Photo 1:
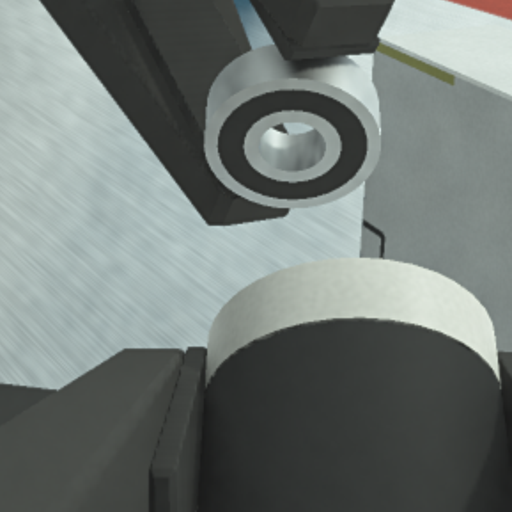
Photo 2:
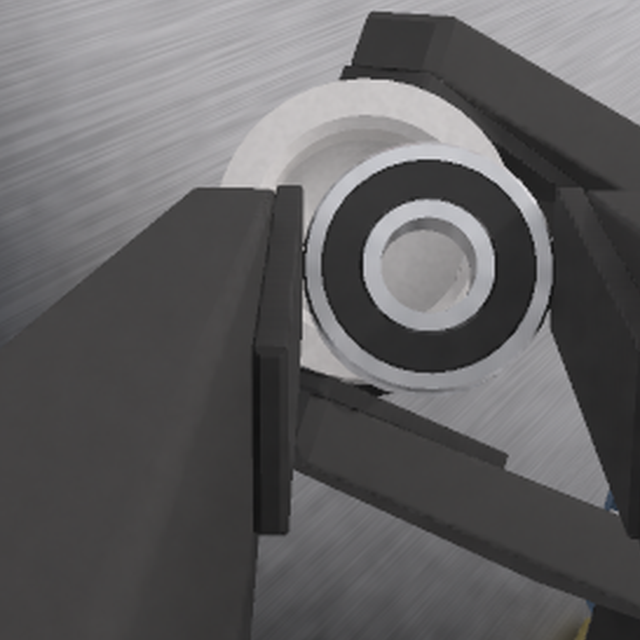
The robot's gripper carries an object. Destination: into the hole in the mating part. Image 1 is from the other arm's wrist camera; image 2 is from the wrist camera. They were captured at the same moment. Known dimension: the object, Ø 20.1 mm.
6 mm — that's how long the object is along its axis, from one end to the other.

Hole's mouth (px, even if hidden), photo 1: (350, 351)
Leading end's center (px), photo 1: (292, 147)
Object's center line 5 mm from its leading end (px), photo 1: (292, 117)
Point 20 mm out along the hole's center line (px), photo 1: (346, 211)
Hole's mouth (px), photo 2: (366, 226)
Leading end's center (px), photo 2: (424, 275)
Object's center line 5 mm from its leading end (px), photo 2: (428, 266)
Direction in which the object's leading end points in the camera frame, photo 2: [0.01, 0.20, 0.98]
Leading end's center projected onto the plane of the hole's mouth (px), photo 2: (410, 308)
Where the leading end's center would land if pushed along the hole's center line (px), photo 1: (290, 311)
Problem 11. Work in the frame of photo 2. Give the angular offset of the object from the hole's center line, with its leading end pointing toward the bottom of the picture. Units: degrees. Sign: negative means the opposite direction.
0
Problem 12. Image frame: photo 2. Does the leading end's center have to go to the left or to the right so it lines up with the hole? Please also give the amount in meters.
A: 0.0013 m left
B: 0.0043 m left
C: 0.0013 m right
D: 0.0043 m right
B
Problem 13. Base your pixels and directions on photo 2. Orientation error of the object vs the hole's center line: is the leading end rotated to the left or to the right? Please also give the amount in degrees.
0 deg
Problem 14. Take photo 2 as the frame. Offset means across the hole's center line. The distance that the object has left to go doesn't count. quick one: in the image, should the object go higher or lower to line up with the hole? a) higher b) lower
a
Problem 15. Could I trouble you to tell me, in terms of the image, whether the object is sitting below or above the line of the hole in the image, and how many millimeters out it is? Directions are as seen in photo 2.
Below, 8.2 mm
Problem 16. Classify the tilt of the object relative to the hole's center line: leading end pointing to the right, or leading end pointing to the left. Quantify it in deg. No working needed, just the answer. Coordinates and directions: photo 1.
0 deg
